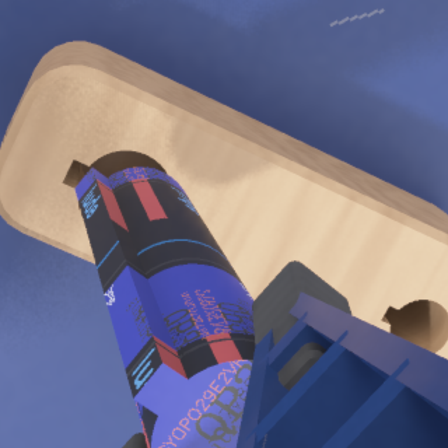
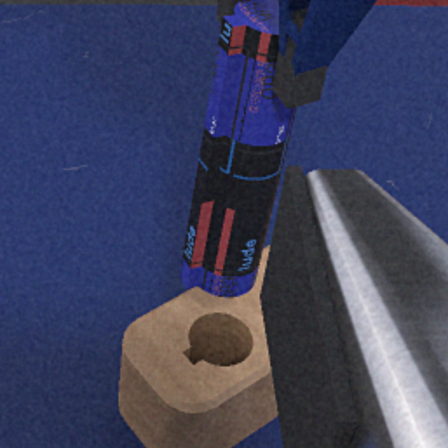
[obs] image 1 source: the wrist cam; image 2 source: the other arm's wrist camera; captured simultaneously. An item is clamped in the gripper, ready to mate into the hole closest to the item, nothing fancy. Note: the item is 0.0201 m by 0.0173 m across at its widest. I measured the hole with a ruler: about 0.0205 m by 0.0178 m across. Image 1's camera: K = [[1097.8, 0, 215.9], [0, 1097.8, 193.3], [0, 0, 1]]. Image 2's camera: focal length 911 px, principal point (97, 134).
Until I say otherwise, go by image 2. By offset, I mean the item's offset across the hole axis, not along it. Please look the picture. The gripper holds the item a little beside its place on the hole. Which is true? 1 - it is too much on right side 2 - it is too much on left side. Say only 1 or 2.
2
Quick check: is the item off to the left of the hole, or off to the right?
It's off to the left.
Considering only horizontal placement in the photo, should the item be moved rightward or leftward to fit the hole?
It should be moved rightward.
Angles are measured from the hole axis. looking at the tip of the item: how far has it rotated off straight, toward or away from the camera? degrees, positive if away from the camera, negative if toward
-5.6°
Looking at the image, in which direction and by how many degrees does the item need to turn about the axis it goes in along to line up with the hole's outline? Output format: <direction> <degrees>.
counterclockwise 13.0
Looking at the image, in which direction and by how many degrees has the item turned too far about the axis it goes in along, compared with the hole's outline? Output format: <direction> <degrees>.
clockwise 13.0
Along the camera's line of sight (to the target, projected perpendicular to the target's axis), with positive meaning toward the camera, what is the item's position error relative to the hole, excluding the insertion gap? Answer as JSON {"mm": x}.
{"mm": -2.6}
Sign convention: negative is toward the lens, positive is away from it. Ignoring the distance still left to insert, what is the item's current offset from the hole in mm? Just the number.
2.6
